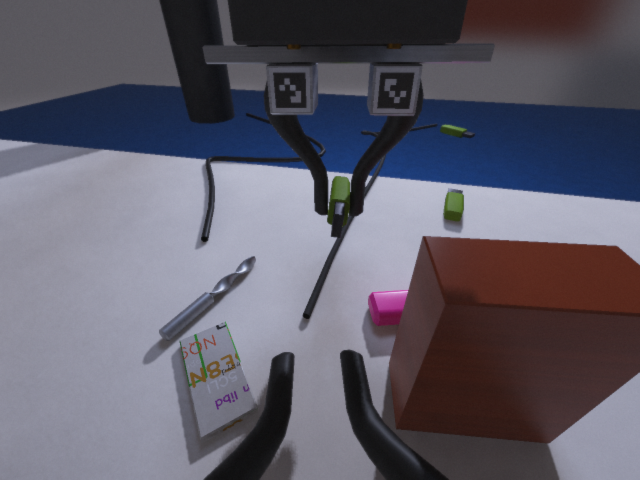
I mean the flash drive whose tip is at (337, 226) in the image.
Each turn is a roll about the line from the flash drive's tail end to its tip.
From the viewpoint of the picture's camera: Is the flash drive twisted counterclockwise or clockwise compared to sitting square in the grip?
Clockwise
